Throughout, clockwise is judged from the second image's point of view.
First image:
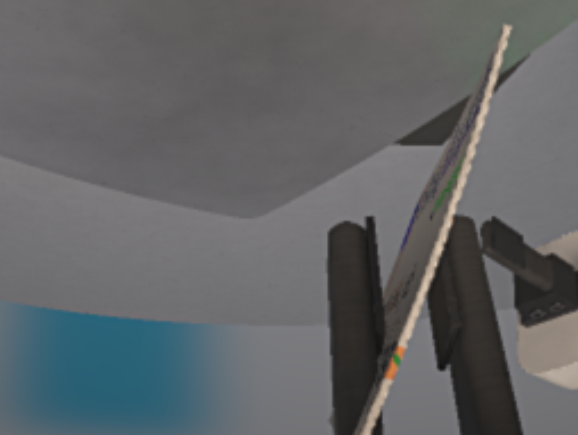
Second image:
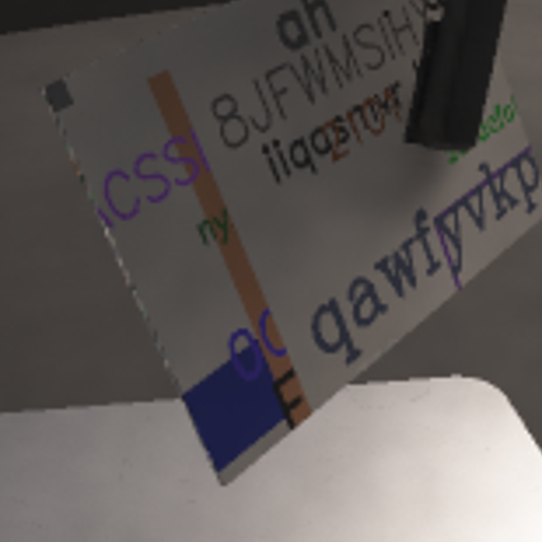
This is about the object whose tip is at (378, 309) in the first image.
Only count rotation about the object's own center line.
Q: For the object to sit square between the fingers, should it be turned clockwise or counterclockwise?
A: Clockwise
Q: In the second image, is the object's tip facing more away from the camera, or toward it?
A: Toward
